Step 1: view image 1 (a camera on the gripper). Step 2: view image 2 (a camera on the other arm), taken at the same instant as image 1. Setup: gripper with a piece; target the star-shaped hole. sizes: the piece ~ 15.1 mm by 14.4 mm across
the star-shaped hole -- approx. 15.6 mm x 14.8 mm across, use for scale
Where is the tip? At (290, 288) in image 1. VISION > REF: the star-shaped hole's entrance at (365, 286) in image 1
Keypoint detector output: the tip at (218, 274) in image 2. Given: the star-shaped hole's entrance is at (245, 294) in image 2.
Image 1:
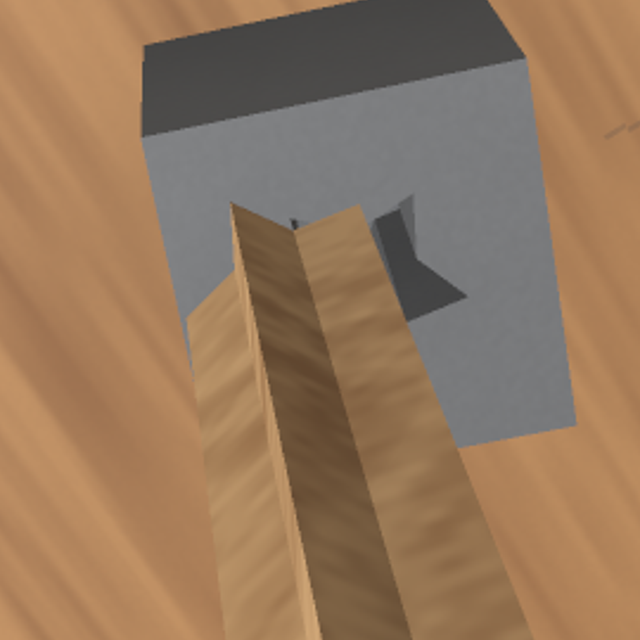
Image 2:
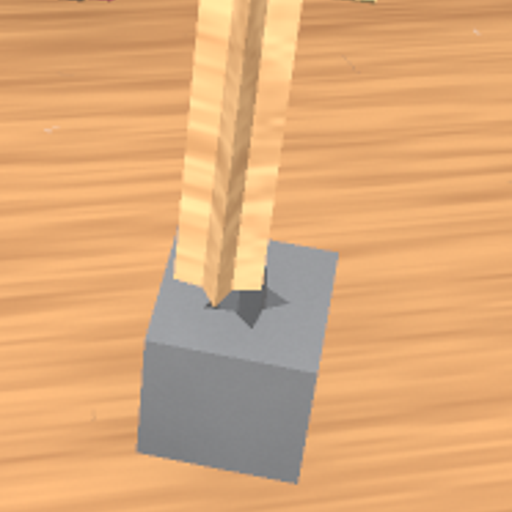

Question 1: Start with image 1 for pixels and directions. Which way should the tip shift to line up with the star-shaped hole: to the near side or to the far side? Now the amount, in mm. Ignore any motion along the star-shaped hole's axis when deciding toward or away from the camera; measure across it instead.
far side, 5 mm
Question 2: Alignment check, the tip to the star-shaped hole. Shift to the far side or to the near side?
far side
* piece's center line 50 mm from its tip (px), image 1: (370, 591)
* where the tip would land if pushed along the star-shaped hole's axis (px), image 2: (214, 313)
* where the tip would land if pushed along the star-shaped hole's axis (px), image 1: (283, 245)
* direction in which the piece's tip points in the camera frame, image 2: [-0.09, 0.79, 0.60]
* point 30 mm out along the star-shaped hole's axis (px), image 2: (261, 173)
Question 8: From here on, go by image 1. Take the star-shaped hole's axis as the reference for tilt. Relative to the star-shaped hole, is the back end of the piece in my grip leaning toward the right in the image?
Yes
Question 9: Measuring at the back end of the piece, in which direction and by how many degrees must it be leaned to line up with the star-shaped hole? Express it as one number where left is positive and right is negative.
+2°
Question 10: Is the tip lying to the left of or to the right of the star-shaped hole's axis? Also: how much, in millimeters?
left, 6 mm
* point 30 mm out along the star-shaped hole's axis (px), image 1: (405, 433)
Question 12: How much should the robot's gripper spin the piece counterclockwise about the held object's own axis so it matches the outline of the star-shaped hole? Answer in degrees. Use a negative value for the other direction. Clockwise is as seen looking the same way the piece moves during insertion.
13
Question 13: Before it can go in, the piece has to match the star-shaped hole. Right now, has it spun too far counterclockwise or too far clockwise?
clockwise
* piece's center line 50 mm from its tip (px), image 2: (245, 43)
